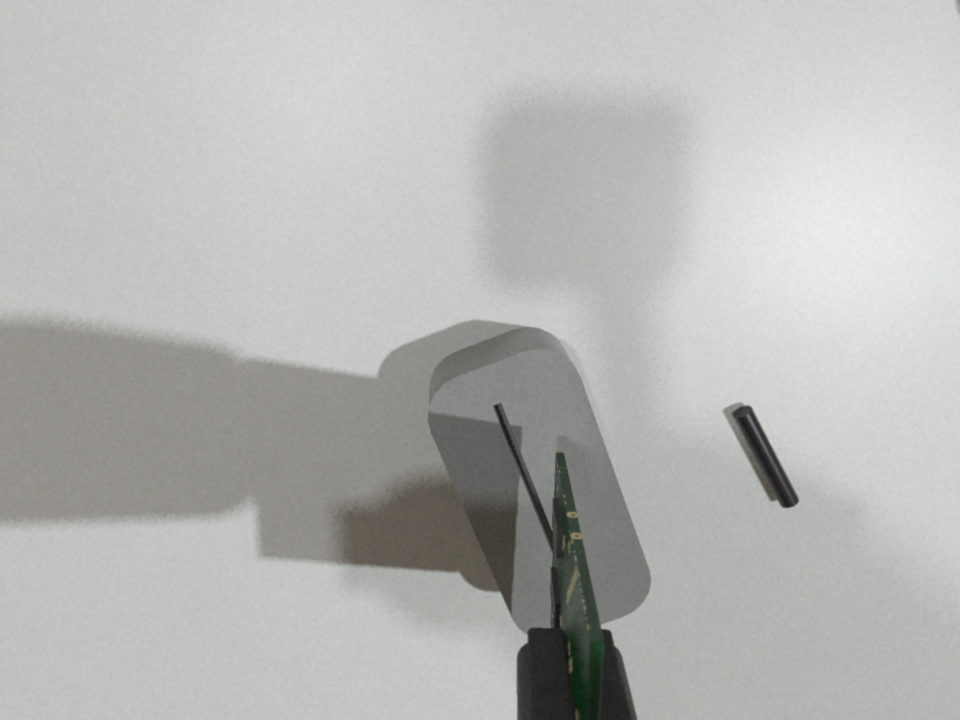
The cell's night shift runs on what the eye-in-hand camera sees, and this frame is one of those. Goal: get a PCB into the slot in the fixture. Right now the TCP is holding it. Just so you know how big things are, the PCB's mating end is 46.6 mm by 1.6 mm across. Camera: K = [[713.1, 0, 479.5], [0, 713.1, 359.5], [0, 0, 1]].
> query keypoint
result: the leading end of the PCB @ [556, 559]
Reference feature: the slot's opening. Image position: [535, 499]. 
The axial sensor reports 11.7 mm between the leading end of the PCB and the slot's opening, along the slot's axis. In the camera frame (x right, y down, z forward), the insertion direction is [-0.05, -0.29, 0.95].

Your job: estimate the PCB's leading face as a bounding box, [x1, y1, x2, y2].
[549, 452, 563, 658]

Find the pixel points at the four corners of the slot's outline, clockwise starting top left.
[492, 406], [501, 403], [573, 584], [565, 587]

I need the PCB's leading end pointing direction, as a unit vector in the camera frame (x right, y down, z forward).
[0.04, -0.24, 0.97]

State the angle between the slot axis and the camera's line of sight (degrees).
29

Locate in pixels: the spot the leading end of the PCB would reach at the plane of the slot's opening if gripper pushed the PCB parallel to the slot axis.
[547, 529]

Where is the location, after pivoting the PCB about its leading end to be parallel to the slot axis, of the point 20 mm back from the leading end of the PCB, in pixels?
[573, 623]

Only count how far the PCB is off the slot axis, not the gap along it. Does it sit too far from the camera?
Yes.

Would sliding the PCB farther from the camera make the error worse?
Yes

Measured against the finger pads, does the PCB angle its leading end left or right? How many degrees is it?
0 degrees

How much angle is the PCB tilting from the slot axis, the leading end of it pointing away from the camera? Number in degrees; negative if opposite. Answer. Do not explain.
+4

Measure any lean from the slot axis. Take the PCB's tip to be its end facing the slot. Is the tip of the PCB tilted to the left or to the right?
The tip is tilted to the right.

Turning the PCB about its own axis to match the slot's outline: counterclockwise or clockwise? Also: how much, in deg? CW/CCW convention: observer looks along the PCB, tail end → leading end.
21 degrees counterclockwise
